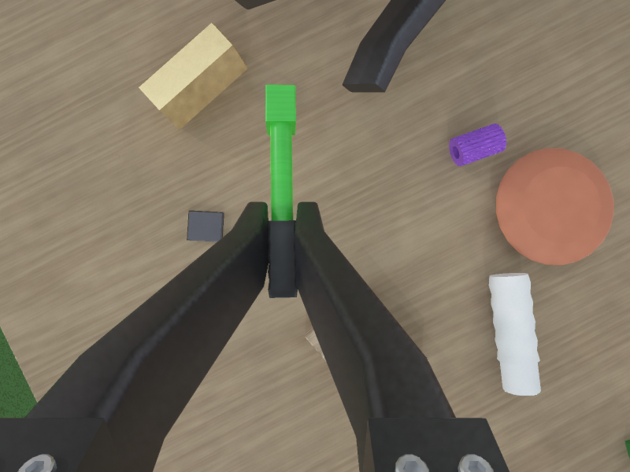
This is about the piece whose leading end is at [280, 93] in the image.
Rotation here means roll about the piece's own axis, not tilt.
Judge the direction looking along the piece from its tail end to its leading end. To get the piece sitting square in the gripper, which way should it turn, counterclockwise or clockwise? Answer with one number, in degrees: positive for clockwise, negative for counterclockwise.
-4
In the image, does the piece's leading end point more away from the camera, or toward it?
Away
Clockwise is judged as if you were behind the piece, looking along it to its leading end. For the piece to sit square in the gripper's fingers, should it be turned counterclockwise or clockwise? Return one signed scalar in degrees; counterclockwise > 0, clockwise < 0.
4
